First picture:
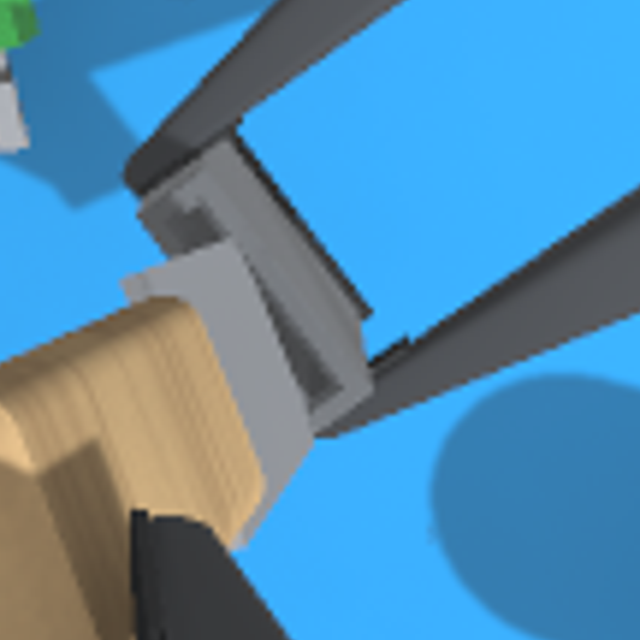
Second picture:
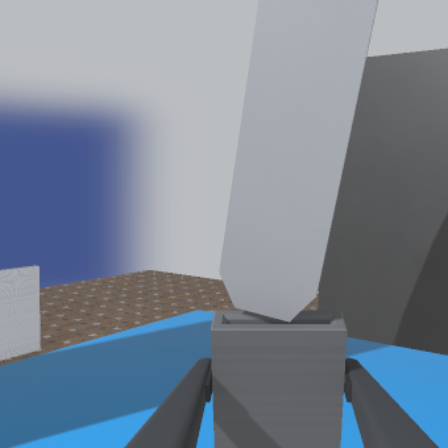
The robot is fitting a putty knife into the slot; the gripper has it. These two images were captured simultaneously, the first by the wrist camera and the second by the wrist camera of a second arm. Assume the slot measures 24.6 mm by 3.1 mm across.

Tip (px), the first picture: (273, 336)
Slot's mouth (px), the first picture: (253, 304)
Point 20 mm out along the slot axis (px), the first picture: (252, 341)
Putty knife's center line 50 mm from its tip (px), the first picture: (217, 382)
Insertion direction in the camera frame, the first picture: [0.12, -0.01, 0.99]
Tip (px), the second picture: (262, 313)
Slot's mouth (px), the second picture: (278, 319)
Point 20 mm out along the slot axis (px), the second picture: (279, 238)
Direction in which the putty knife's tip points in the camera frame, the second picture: [-0.17, 0.94, 0.30]
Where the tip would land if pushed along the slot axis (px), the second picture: (262, 318)
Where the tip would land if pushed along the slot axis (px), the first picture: (273, 334)
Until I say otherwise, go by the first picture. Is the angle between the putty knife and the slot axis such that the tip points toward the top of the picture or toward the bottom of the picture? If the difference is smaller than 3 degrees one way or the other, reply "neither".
Down
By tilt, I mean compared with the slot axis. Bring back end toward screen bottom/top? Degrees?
Toward screen bottom, 7°
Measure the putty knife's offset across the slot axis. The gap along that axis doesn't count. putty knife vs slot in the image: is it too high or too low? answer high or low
low
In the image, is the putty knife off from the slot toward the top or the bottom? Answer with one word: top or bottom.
bottom
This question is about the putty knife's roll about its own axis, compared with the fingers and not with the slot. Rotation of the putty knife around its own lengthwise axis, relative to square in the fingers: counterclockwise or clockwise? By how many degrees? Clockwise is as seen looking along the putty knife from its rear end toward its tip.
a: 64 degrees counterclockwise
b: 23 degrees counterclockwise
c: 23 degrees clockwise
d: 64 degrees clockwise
b
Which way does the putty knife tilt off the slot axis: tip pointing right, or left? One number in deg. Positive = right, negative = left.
6
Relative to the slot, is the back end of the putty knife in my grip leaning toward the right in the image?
No
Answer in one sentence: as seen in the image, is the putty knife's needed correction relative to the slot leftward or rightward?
Its needed correction is leftward.
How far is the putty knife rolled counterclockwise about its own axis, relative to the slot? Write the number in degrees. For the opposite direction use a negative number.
-14
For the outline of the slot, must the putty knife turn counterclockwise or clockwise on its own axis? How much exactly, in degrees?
Counterclockwise, 14 degrees
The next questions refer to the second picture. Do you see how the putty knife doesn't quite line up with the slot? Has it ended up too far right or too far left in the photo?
It's ended up too far left.
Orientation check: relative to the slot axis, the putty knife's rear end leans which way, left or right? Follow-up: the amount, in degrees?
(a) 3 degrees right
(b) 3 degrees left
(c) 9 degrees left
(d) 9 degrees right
d
